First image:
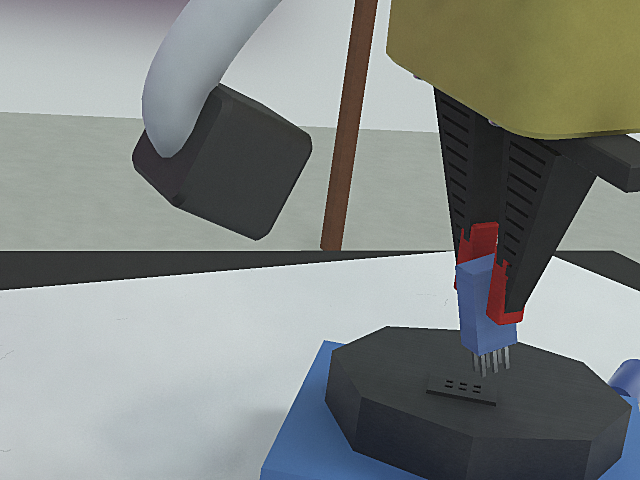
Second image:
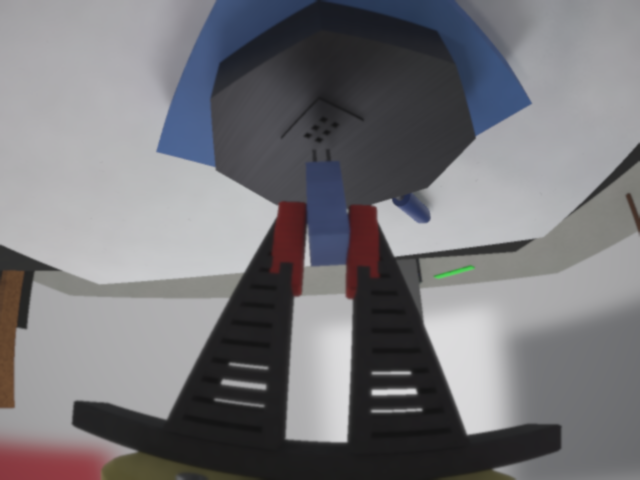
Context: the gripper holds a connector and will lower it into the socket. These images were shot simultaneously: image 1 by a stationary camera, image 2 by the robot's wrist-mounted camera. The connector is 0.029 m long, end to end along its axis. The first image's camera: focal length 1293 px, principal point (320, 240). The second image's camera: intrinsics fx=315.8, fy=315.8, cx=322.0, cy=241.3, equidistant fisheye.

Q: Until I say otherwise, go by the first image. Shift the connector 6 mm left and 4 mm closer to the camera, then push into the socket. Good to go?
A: Not yet. Swing the connector's tail end 13 deg right and 10 deg farther from the camera, pivoting on its leading end. Twist it 35 deg clockwise, as seen from its tail end. Then make that move, and slide it straight in.
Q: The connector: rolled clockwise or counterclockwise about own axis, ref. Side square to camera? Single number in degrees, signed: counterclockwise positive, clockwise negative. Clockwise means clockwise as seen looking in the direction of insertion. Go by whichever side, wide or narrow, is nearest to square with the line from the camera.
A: 31
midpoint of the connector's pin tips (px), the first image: (491, 369)
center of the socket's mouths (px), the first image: (462, 386)
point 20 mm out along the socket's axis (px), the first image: (476, 311)
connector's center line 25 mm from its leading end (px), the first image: (484, 279)
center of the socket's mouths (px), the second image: (321, 130)
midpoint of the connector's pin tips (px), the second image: (321, 161)
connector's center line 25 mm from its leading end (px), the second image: (327, 234)
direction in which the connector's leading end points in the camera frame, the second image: [-0.06, -0.80, 0.60]
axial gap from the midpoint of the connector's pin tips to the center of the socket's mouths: 4 mm
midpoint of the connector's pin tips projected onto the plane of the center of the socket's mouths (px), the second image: (320, 148)
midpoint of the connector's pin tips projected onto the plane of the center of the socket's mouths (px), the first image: (488, 385)
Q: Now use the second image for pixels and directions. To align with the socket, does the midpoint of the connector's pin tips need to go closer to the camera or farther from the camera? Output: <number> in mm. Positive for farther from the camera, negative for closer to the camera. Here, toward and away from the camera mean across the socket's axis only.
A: -8
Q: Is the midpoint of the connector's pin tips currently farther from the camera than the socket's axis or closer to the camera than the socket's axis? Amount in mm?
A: farther, 8 mm
